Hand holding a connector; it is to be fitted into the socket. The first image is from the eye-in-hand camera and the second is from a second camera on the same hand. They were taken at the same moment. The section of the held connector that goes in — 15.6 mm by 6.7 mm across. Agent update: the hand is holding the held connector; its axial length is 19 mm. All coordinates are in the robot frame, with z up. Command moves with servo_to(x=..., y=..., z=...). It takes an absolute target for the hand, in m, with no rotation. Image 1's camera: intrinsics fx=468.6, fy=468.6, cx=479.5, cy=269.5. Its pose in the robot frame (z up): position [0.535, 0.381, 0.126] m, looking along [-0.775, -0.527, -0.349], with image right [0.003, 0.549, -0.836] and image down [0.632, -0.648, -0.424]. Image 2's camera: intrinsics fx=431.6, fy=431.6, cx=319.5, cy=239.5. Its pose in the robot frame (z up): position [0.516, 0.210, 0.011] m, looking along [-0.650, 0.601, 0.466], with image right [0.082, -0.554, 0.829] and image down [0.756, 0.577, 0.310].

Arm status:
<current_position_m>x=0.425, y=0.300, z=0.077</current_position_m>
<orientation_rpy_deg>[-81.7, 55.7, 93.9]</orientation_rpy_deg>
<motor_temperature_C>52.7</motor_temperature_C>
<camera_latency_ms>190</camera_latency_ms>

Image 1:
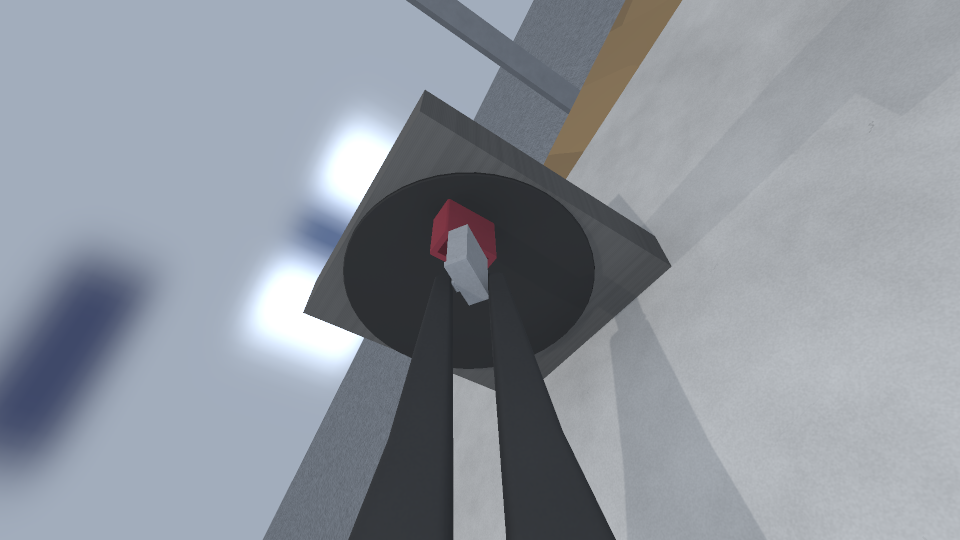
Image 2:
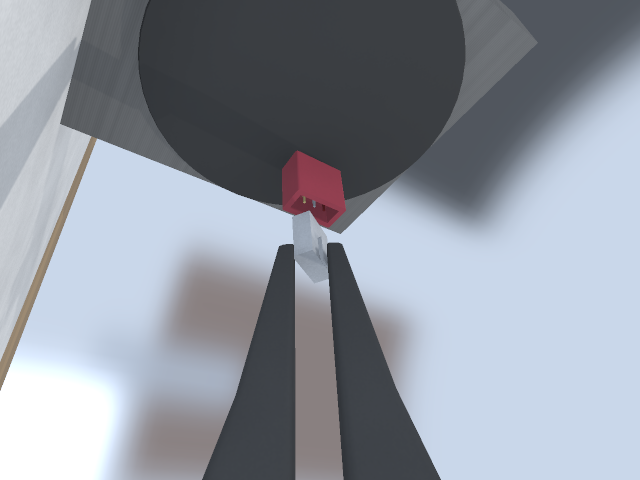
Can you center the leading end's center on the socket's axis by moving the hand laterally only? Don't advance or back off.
servo_to(x=0.425, y=0.294, z=0.075)
